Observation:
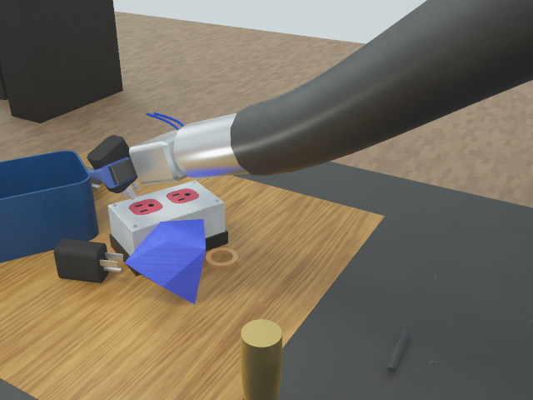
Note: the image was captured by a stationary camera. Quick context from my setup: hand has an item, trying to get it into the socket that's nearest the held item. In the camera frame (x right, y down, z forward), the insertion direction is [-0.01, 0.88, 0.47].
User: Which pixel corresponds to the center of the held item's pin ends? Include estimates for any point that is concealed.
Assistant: x=134, y=194
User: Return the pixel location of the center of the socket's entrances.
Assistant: x=145, y=206
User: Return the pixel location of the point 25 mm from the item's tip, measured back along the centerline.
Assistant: x=122, y=175
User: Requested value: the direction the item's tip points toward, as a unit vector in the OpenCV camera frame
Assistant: [0.33, 0.73, 0.60]
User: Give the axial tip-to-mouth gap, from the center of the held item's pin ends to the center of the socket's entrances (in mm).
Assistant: 12.0
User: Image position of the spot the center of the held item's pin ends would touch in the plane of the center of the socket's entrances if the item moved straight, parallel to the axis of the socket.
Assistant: x=135, y=204
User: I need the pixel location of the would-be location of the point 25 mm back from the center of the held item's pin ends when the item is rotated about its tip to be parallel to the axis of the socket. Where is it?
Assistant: x=131, y=172
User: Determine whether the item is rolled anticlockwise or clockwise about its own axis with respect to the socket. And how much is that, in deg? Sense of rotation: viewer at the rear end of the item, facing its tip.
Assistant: Can't tell exactly from this view: somewhere between 4.0° anticlockwise and 33.0° anticlockwise. A closer look or another angle would help.
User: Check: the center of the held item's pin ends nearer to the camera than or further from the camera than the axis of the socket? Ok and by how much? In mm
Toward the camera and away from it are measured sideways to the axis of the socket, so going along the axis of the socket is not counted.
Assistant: 8.0 mm further
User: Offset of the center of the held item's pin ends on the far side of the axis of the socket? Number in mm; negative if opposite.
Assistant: 8.0
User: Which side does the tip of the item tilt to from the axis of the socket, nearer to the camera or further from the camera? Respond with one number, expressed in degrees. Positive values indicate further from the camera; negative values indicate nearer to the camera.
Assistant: 6.7
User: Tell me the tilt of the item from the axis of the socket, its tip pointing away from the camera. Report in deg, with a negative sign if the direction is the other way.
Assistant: 6.7
